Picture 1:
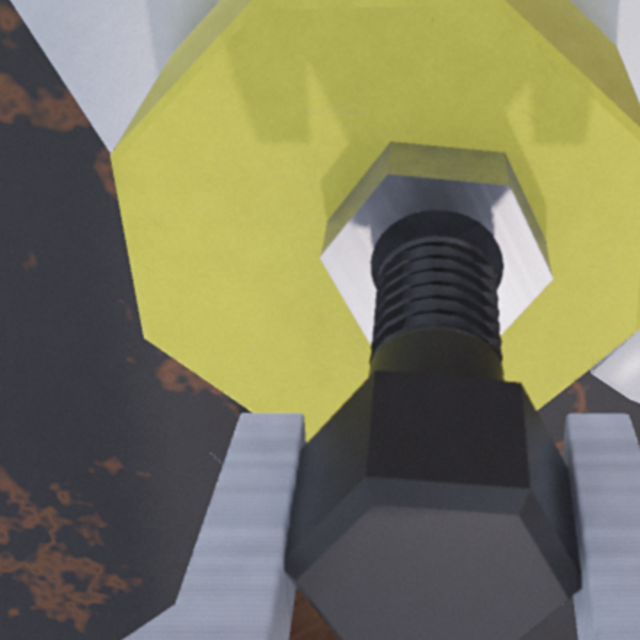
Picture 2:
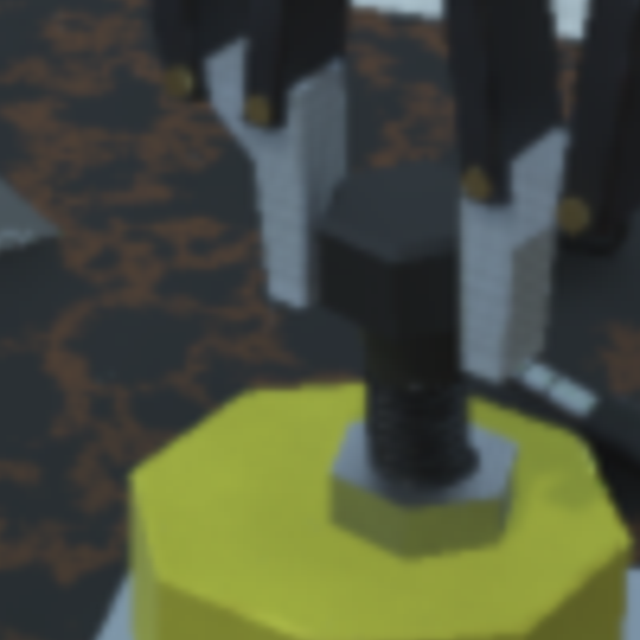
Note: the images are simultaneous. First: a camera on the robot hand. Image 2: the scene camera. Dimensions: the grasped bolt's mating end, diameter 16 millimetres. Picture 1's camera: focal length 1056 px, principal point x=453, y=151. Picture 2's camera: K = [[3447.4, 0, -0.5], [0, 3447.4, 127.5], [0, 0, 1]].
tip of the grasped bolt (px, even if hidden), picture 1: x=437, y=281
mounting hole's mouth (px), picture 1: x=437, y=268
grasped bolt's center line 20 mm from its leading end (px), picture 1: x=435, y=392
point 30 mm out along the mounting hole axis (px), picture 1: x=436, y=429
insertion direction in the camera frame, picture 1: [-0.01, -0.45, 0.89]
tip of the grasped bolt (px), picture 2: x=418, y=458
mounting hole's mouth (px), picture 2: x=424, y=458
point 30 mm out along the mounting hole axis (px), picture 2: x=429, y=285
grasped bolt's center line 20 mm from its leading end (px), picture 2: x=415, y=348
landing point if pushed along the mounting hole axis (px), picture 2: x=418, y=462
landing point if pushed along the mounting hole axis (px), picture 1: x=437, y=278

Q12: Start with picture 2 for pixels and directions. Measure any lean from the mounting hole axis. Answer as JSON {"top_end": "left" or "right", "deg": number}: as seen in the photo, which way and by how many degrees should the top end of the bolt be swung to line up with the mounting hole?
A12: {"top_end": "right", "deg": 3}

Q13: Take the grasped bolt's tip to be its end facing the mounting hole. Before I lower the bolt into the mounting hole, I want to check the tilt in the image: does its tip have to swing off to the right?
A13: No

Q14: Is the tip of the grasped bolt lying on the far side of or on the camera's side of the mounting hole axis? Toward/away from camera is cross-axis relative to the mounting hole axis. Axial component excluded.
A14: camera's side

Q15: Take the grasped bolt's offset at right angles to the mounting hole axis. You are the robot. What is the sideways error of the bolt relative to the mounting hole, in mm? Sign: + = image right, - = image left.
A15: -0.8 mm

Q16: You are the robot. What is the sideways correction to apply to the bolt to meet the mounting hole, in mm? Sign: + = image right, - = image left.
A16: +0.8 mm

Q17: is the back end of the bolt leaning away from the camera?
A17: no

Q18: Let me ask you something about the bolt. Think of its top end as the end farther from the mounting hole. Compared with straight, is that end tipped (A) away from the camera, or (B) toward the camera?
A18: B

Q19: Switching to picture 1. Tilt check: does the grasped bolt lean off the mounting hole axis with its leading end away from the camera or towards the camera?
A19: towards
